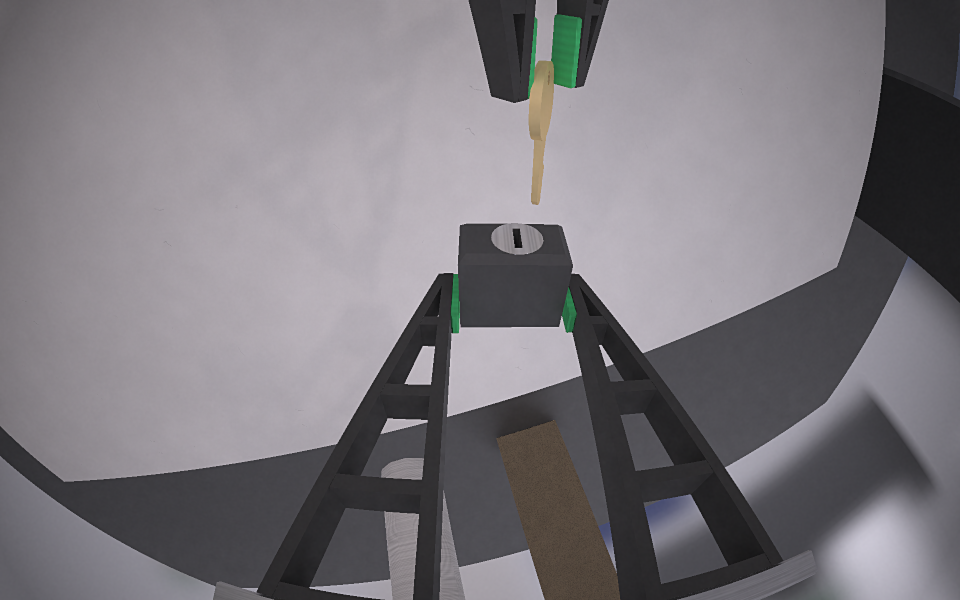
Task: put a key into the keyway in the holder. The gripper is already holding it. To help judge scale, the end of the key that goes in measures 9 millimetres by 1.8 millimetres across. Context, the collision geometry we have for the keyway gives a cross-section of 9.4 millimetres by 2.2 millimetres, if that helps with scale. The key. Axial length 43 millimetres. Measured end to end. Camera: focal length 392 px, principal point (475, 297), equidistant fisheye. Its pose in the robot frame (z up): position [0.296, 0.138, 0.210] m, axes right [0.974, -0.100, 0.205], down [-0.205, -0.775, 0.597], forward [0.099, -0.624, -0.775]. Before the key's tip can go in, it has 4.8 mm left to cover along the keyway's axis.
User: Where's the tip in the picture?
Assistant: (536, 202)
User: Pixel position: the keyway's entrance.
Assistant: (517, 238)
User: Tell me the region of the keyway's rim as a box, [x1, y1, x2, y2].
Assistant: [512, 228, 522, 248]
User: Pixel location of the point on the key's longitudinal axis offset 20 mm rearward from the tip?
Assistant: (540, 142)
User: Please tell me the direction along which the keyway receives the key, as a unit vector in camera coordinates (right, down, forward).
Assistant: [0.00, 0.70, 0.71]
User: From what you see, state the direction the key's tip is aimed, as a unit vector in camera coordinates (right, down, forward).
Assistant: [0.03, 0.70, 0.71]
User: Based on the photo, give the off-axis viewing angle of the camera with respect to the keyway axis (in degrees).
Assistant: 53
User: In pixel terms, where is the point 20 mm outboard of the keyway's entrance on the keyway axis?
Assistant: (522, 176)
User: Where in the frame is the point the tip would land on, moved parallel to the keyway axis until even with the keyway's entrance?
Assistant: (534, 215)
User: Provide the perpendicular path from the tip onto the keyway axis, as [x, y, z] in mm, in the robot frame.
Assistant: [-8.9, -0.7, 10.2]
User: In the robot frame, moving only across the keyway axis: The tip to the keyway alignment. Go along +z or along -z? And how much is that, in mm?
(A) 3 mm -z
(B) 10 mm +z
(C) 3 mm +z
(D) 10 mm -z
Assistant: B
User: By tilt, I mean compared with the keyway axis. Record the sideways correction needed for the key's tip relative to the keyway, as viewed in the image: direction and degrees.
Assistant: Left, 2°
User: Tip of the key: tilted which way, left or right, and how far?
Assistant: 2° to the right
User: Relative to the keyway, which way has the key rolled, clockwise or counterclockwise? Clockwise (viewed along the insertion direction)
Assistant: Clockwise
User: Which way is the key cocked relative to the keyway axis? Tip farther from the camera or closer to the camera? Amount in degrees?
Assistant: 0°
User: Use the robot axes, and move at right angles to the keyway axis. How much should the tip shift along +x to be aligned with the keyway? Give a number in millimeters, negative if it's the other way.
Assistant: -9
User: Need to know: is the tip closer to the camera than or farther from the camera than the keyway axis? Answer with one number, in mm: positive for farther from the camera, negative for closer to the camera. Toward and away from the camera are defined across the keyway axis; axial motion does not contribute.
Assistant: 13
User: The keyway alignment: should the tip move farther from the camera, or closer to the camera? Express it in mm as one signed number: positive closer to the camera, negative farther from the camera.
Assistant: 13
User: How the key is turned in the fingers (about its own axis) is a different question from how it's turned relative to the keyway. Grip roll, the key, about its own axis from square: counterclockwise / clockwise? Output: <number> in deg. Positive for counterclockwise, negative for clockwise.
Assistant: 27
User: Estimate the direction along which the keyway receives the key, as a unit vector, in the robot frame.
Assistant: [-0.07, -0.99, -0.13]
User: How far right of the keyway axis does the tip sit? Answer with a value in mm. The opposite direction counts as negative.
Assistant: 5
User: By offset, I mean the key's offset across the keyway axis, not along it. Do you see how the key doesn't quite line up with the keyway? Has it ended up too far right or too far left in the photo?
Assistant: It's ended up too far right.
